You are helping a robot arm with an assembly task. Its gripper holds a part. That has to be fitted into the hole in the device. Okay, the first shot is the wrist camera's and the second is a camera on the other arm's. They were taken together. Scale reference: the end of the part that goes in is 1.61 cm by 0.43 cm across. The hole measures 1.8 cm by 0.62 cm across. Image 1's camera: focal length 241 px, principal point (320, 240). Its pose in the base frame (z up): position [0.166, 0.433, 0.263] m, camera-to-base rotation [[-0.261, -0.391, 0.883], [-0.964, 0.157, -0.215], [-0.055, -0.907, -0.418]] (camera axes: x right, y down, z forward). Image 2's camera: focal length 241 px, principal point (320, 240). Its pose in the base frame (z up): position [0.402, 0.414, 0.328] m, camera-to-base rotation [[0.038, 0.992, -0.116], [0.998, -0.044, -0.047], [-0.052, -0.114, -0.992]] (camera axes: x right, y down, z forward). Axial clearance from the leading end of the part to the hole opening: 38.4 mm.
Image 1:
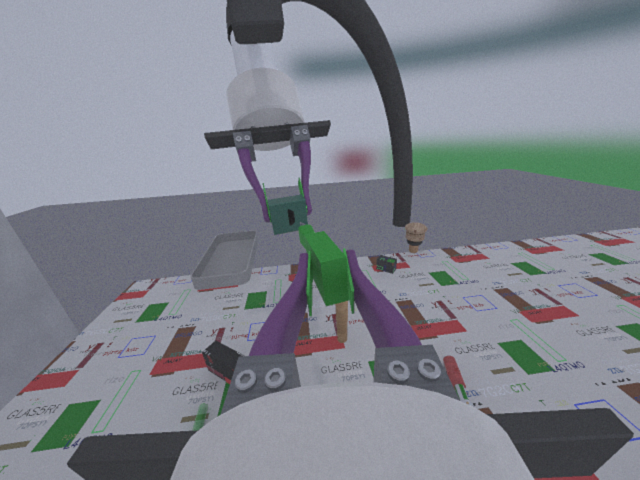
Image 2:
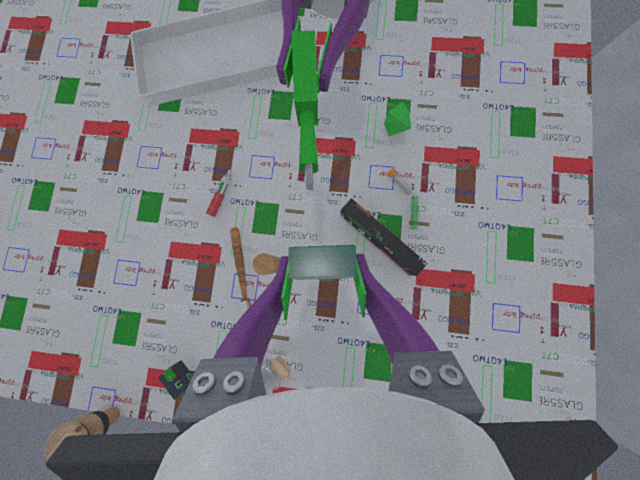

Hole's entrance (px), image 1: (291, 217)
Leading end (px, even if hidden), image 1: (303, 230)
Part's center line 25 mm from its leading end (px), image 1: (309, 240)
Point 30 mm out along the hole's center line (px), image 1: (297, 230)
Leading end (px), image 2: (309, 187)
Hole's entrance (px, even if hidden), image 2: (318, 250)
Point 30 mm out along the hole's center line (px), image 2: (317, 202)
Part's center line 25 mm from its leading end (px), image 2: (308, 147)
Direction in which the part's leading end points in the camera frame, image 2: [0.04, 1.00, -0.06]
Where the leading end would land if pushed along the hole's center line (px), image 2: (311, 249)
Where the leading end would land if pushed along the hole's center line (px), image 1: (295, 213)
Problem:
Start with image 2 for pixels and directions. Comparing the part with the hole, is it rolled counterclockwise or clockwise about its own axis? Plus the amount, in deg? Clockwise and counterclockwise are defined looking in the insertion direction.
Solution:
0°
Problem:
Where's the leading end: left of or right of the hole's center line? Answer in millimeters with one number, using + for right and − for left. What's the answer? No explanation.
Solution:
-4.3
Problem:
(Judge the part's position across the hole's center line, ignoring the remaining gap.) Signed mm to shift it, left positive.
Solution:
-4.3 mm
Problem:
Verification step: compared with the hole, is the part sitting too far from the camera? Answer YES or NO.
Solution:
NO
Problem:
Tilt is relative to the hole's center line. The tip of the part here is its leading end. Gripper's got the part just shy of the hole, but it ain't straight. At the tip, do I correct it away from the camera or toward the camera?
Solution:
Toward
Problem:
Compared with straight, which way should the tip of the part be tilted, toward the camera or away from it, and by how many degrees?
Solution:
Toward the camera, 8°
